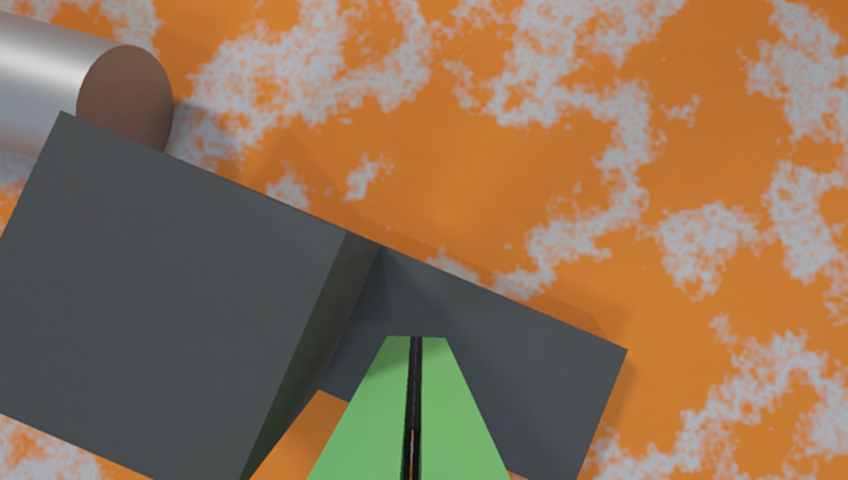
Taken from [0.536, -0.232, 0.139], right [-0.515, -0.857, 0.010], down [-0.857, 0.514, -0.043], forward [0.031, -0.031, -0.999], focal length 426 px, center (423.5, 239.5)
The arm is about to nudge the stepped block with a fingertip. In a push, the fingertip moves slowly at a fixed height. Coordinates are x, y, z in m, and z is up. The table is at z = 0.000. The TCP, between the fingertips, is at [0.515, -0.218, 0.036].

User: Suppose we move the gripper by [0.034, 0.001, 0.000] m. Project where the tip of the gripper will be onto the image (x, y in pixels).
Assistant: [337, 243]

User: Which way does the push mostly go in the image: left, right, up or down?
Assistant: up

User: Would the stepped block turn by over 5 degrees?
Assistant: Yes

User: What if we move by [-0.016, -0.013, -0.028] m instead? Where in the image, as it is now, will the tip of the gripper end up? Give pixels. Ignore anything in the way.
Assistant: [481, 364]
